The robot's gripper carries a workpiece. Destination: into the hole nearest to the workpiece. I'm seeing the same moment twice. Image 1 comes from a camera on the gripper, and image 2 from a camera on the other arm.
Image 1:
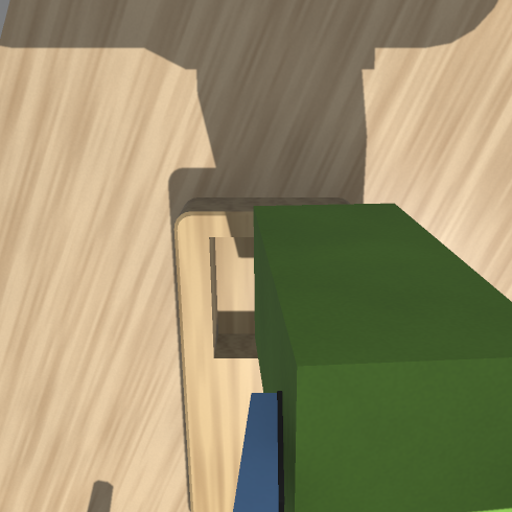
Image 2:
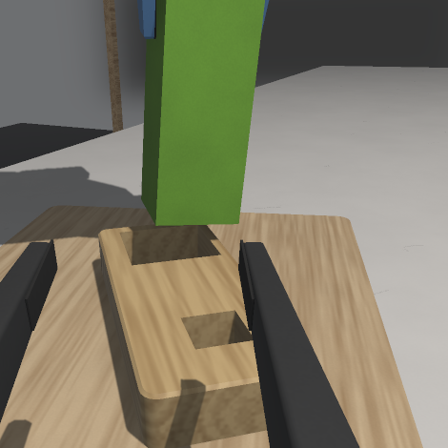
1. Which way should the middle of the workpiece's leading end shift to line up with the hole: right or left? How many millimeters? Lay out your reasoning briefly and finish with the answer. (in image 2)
Tip at (187, 211), hole at (167, 243)
Gap along the axis ≈ 10.7 mm
Pushed straight in, it lands at (187, 230)
Its miss has a component of 20.6 px right
Scale that way ≈ 1.96 px/mm
Offset = 20.6 / 1.96 = 10.5 mm
Answer: 10.5 mm left

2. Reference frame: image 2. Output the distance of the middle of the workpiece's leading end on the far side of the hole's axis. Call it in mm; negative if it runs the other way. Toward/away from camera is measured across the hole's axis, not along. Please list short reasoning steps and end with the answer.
Image 2: tip at (187, 211), hole at (167, 243)
Image 1: tip at (322, 272), hole at (276, 300)
Let g be the gap along the axis, d the offset away from image 2's camera, and s the offset to the right in image 2
s ≈ 10.5 mm
In image 2 it looks 15.9 mm out along the axis: 0.92 g + 0.38 d - 0.01 s = 15.9
In image 1 it looks -8.1 mm out along the axis: 0.36 g - 0.9 d + 0.22 s = -8.1
Solving: g = 10.8 mm, d = 15.9 mm
Answer: 15.9

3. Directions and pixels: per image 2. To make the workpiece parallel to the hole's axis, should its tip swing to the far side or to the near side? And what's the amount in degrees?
1° to the far side

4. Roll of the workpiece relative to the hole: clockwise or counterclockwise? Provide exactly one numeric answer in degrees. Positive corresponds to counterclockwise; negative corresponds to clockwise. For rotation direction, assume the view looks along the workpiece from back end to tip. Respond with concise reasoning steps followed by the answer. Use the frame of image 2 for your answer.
Across its tip, its midline runs from (147, 211) to (225, 210)
Matched to the hole, that would run from (147, 211) to (225, 210)
So it's rolled about 0°
Answer: 0
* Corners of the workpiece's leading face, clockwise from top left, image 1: (253, 206), (394, 203), (384, 332), (254, 336)
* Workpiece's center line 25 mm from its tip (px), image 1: (337, 302)
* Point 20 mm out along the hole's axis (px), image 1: (277, 324)
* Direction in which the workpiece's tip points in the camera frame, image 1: [-0.09, -0.38, 0.92]
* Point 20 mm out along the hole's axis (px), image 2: (166, 204)
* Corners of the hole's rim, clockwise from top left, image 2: (119, 232), (197, 224), (221, 254), (131, 265)
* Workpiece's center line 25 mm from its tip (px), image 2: (191, 162)
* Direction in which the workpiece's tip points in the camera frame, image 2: [-0.07, 0.91, 0.42]
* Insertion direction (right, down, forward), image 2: [0.02, 0.90, 0.44]
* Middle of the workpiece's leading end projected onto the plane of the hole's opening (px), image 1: (319, 261)
